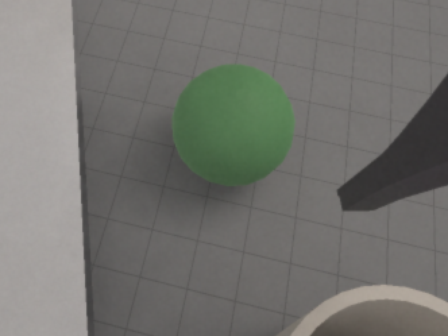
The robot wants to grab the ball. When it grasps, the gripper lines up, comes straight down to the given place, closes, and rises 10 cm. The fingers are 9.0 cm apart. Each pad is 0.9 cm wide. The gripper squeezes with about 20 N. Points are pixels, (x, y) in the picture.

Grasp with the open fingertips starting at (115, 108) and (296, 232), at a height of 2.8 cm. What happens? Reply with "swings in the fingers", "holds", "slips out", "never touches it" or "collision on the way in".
slips out
